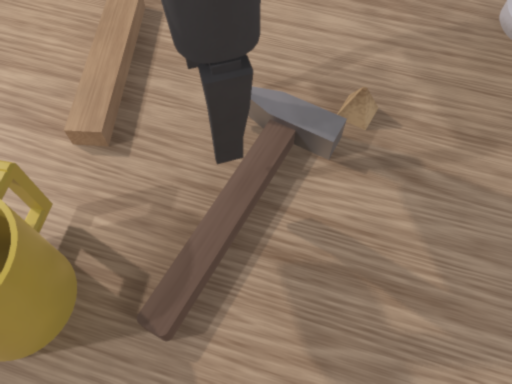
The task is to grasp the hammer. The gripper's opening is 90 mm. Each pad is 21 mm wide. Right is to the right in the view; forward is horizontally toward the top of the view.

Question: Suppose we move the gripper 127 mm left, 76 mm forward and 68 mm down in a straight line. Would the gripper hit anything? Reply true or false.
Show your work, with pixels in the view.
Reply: Path of the gripper's tip: [213, 108] to [95, 91]
Height above the table: 51 mm to -16 mm
After 86 mm, a finger hits the wooden bar at [122, 55].
Answer: true
